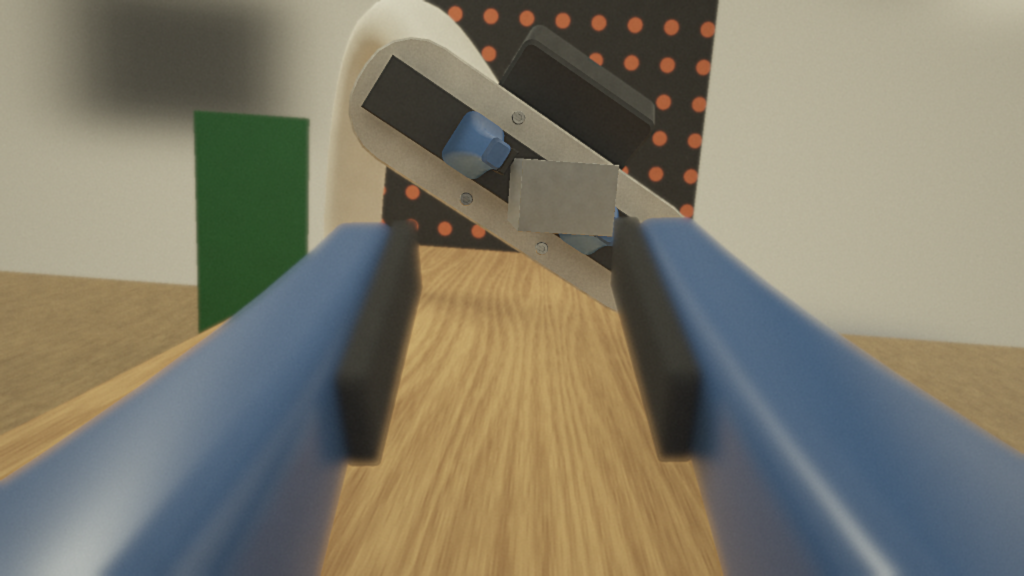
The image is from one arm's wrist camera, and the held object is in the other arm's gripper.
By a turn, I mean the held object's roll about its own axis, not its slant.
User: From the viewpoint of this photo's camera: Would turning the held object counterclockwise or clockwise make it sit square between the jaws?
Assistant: Clockwise
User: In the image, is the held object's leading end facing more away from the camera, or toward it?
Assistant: Toward
